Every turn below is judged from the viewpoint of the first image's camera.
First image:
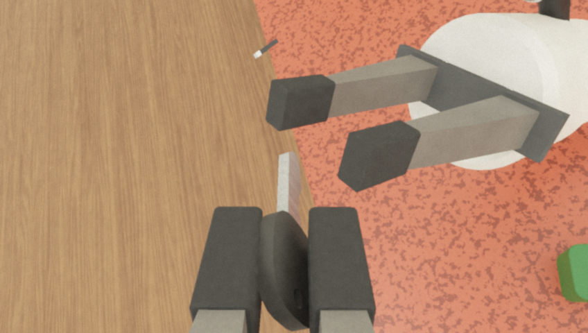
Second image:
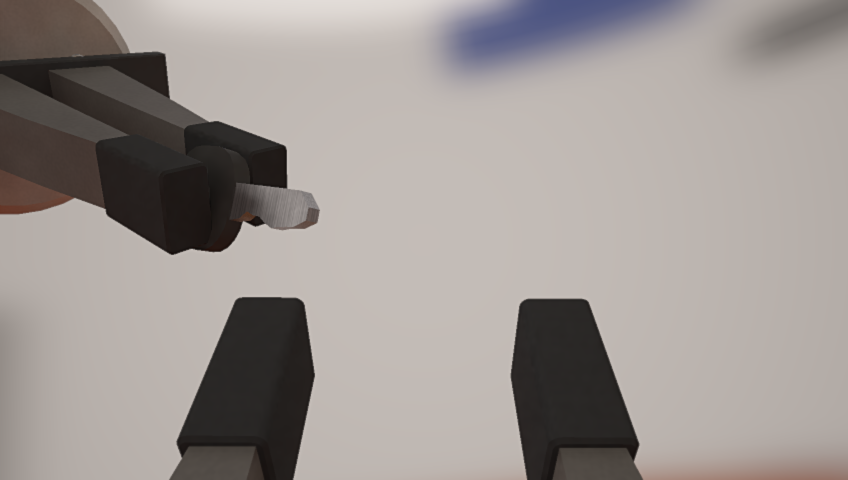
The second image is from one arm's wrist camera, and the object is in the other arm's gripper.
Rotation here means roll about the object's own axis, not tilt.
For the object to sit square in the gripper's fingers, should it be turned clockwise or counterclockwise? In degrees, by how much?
Clockwise, 25°

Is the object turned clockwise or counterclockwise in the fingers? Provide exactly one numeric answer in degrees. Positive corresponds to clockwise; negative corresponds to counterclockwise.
-25
